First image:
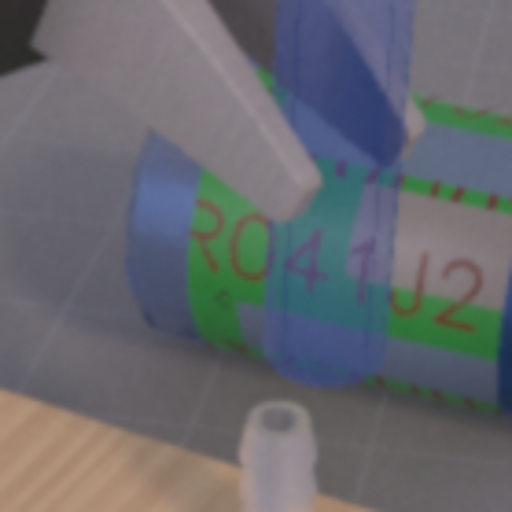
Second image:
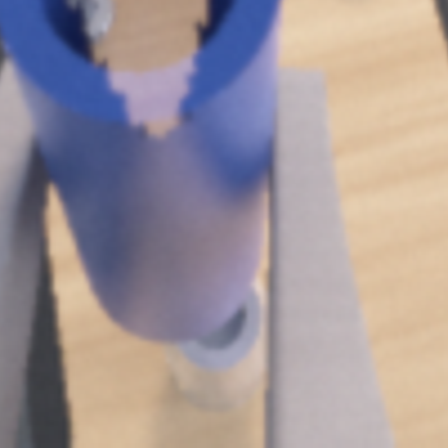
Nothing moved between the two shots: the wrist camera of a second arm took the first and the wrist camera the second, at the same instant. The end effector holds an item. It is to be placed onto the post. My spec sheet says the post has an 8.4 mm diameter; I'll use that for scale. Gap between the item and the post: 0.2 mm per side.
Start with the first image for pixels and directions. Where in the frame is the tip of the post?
x=278, y=419
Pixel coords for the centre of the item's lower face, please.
x=324, y=352
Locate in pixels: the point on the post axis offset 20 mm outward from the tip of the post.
x=280, y=260
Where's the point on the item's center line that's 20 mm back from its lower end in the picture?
x=334, y=188
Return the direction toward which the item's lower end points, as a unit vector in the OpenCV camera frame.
[-0.14, 0.81, 0.57]
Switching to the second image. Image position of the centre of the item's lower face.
x=172, y=236
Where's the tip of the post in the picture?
x=216, y=315
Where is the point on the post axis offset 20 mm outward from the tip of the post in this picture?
x=214, y=268
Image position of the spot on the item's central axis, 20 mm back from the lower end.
x=163, y=159
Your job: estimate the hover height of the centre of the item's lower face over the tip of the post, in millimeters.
8.8
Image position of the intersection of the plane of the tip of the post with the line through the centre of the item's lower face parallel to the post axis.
x=176, y=258
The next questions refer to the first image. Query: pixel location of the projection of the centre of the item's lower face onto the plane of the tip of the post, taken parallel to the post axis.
x=322, y=419
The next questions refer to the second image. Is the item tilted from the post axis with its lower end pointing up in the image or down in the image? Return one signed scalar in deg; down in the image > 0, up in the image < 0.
2
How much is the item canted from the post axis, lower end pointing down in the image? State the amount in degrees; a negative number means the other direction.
2
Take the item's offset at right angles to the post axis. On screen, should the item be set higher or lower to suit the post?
lower
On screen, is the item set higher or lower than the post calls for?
higher
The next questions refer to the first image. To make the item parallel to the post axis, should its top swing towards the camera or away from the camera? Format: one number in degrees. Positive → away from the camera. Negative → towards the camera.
1
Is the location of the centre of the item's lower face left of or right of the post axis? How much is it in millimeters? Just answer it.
4.7 mm right
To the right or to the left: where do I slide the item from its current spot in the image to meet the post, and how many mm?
To the left, 4.7 mm
